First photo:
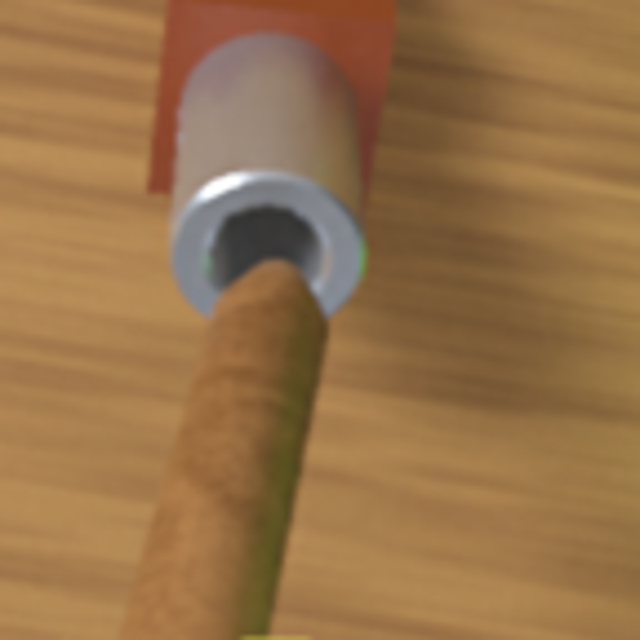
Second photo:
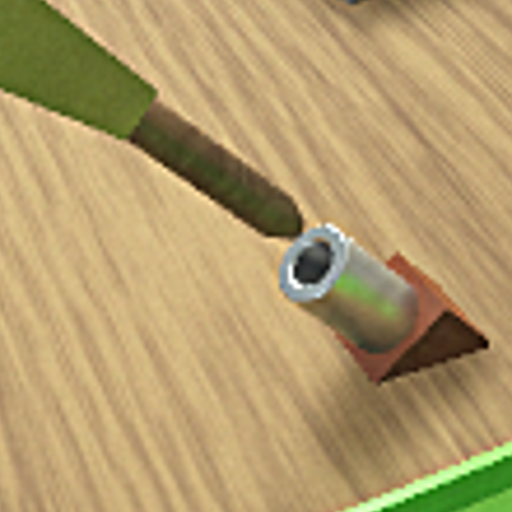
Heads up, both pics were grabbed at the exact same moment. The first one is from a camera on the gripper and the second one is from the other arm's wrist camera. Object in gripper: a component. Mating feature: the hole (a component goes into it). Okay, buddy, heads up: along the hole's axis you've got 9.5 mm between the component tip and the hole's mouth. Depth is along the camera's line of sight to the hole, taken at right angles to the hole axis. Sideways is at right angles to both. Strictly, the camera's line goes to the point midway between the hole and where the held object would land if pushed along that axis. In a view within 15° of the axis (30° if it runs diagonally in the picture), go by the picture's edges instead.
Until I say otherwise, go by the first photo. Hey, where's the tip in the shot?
(279, 285)

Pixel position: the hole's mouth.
(267, 258)

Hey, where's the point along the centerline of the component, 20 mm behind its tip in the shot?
(241, 441)

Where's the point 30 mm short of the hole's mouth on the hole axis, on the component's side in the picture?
(264, 483)

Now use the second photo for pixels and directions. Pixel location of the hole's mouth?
(311, 263)

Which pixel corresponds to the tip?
(296, 229)

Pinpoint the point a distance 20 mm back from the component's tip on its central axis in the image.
(223, 177)

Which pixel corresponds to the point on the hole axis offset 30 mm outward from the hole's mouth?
(214, 194)

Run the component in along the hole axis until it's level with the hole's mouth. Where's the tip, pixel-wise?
(325, 251)

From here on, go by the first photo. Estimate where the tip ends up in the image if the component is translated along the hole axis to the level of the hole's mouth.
(279, 223)

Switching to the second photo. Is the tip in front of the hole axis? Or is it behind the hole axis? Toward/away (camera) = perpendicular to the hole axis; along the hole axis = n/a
in front

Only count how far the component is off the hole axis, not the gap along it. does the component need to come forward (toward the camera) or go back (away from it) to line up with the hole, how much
back, 1.2 mm

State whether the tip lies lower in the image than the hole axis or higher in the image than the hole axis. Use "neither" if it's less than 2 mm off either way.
higher

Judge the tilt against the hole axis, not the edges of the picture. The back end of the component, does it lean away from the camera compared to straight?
Yes

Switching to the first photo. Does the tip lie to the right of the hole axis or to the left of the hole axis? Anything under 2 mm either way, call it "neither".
neither

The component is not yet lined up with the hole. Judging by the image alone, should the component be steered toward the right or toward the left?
Toward the left
